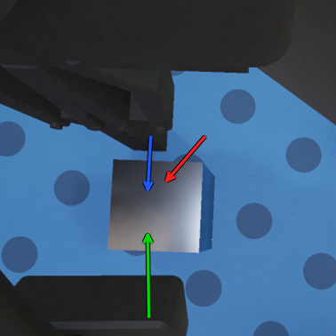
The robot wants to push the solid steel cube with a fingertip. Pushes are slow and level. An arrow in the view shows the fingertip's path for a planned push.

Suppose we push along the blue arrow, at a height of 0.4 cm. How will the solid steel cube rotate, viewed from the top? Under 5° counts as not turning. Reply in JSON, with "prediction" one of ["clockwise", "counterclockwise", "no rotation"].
{"prediction": "counterclockwise"}
